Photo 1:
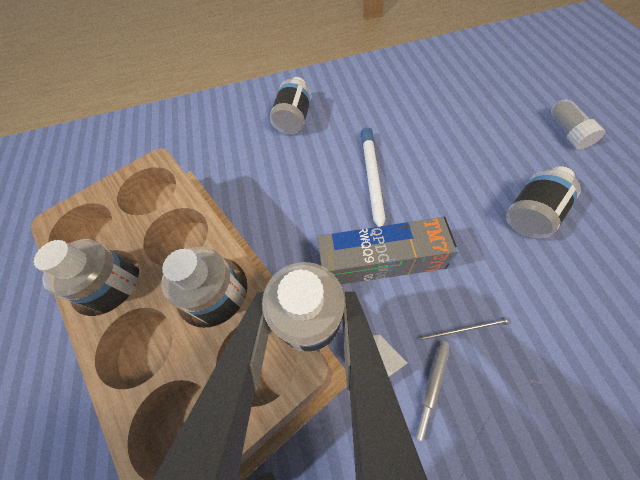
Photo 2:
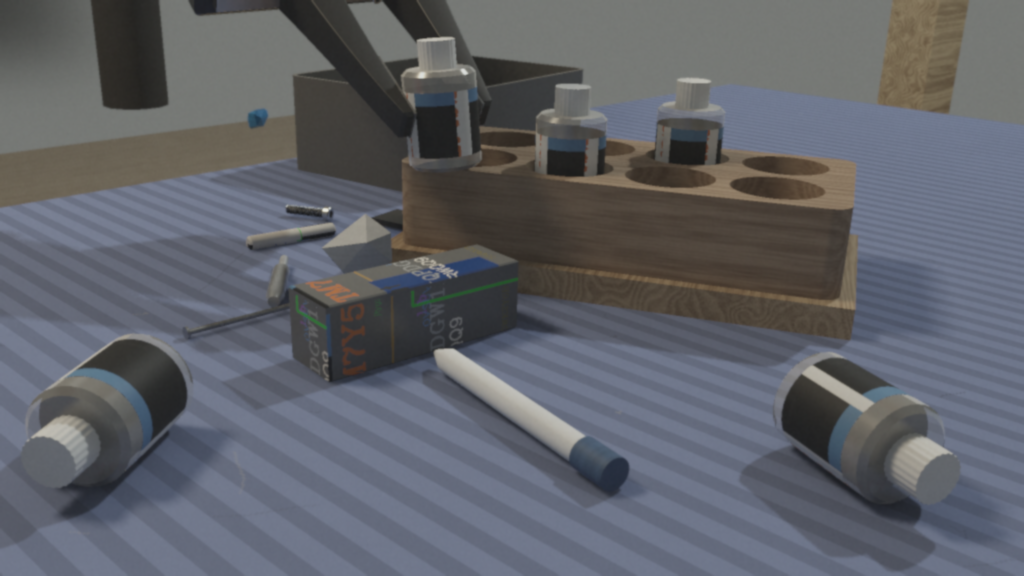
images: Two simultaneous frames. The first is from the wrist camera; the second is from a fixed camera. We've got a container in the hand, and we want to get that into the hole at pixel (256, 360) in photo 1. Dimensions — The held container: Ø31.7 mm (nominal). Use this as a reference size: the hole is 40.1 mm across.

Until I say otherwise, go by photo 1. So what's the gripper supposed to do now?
Tilt the container's back end 3° left and 4° up in the image, pivoting on its leading end. Move the container 25.8 mm left and 18.8 mm down in the image. Then guide it straight in.
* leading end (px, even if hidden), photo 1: (309, 319)
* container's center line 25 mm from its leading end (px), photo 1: (305, 308)
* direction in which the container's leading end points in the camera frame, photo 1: [0.02, 0.41, 0.91]
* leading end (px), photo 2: (446, 165)
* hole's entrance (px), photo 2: (474, 156)
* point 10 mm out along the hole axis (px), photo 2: (475, 135)
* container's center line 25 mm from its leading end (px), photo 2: (441, 108)
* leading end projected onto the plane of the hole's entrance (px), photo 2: (446, 171)
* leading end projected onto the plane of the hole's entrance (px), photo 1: (309, 320)

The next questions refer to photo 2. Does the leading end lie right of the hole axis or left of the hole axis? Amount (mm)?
13.0 mm left

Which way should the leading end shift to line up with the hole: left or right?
right

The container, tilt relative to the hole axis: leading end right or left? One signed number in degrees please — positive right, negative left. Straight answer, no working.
5

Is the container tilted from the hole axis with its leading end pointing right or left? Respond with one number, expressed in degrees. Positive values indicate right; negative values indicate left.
5
